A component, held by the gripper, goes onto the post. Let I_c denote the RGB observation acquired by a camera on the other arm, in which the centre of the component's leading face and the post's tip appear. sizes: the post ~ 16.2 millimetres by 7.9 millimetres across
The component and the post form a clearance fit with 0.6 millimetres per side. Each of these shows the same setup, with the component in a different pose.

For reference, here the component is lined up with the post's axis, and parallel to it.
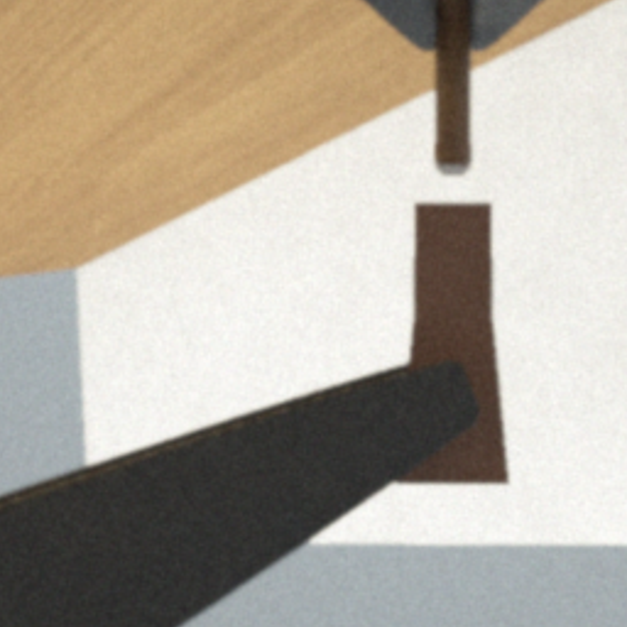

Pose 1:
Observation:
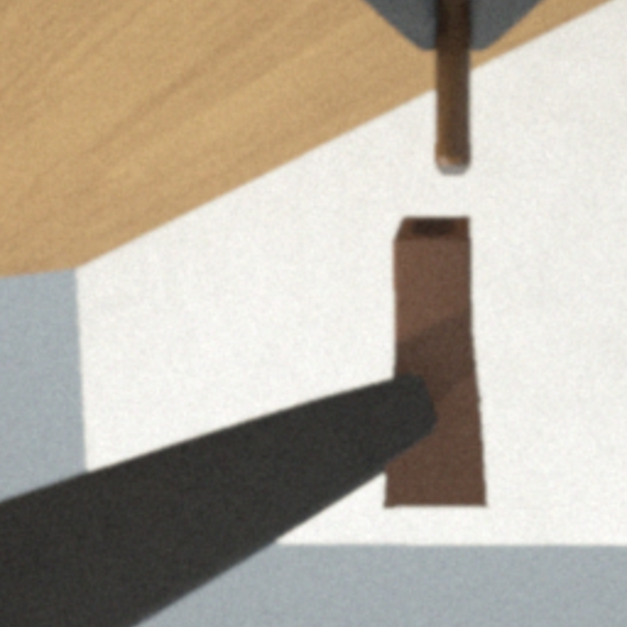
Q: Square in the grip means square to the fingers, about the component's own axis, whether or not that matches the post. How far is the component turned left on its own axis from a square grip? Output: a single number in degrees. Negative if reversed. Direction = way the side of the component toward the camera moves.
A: -16
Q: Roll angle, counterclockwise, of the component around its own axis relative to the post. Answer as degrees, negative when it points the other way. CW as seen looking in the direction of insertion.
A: 1
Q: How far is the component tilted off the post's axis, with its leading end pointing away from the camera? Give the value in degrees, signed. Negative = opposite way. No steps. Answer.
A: -18
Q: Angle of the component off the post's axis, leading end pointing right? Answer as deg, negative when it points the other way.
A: -1

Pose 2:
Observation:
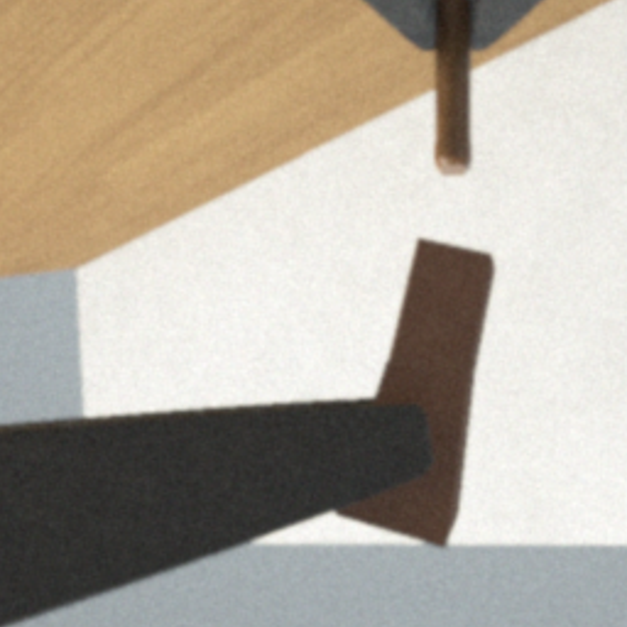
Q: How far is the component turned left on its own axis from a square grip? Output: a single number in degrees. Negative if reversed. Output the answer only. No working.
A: 0
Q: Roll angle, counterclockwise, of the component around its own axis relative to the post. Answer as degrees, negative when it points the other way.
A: 5
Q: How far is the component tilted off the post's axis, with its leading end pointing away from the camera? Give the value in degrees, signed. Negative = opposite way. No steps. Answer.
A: 2
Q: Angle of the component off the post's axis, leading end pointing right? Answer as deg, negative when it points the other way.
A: 13

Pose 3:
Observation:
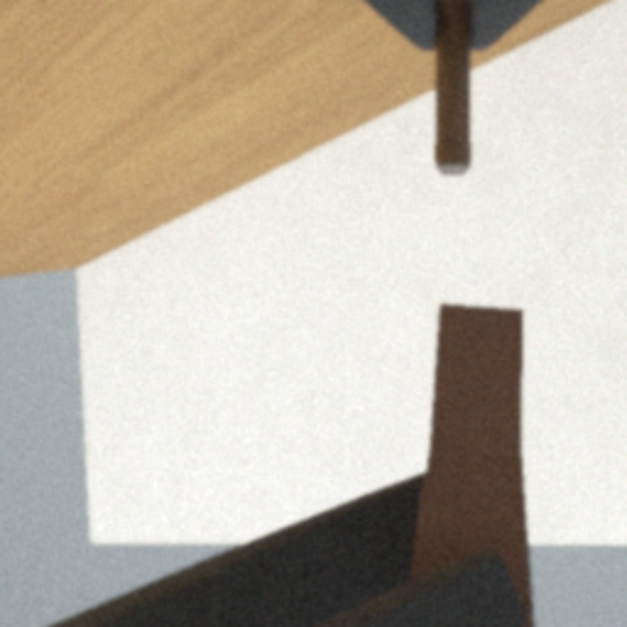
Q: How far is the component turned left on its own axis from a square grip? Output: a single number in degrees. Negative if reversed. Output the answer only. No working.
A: 8
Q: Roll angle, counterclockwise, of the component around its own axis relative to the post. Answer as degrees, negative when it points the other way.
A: -1
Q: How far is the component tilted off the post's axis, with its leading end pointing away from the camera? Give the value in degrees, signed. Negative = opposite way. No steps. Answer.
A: 10
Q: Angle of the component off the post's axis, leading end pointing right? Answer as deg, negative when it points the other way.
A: 3

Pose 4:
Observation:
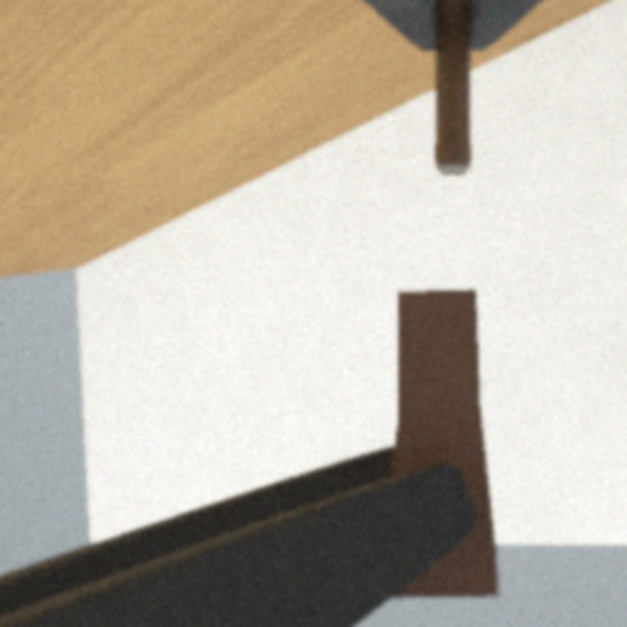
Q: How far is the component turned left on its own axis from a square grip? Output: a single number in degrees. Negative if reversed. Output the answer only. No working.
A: 8
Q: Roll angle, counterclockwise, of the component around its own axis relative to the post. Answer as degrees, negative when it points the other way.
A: 2
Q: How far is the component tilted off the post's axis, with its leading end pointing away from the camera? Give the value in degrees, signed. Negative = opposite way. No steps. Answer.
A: 0
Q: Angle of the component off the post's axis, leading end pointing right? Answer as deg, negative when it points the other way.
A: -1

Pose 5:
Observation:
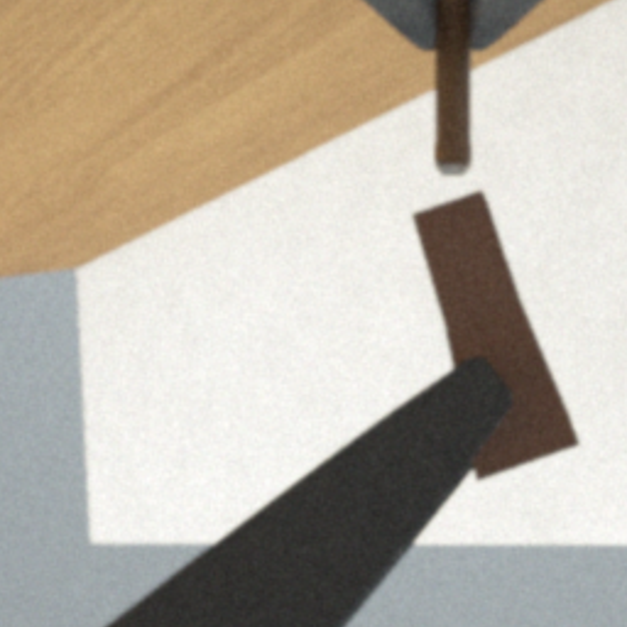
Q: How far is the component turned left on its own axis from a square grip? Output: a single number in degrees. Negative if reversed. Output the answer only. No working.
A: -13
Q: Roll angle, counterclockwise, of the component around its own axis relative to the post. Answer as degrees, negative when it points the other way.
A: 6
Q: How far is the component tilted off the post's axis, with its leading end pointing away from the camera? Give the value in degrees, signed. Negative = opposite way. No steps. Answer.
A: 0
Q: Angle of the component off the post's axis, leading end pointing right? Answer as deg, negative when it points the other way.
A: -18

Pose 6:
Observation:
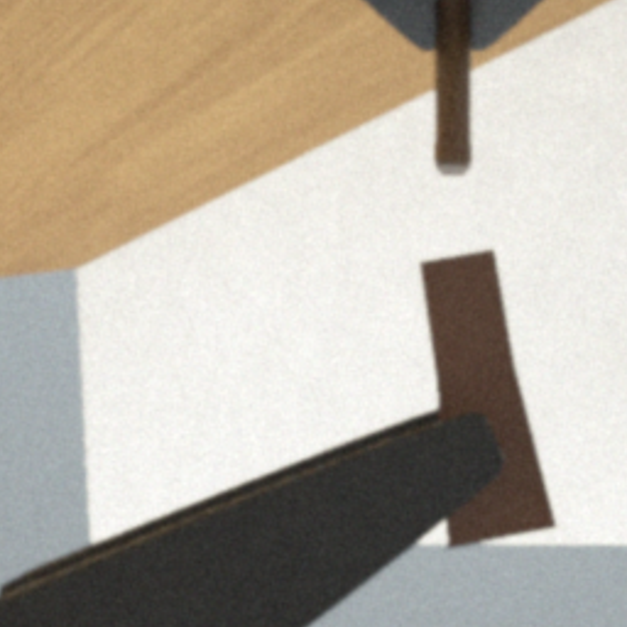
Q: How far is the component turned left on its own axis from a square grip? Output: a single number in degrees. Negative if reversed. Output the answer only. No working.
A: -7
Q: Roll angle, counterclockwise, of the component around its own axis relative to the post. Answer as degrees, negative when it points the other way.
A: 0
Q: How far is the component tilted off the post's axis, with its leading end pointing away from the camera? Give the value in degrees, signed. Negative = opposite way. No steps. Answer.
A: -2
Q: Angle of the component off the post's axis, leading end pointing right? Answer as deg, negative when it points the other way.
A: -9

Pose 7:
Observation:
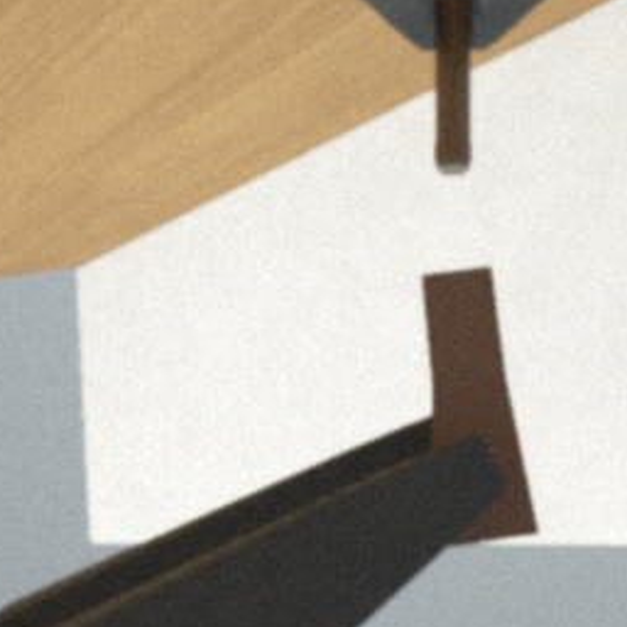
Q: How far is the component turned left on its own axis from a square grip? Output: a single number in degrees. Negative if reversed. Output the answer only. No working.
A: 0
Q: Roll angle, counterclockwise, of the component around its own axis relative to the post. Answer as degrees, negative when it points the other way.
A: 0
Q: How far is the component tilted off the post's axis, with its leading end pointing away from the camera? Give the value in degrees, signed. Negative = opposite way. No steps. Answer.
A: 2
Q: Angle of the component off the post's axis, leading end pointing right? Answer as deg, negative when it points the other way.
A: -7
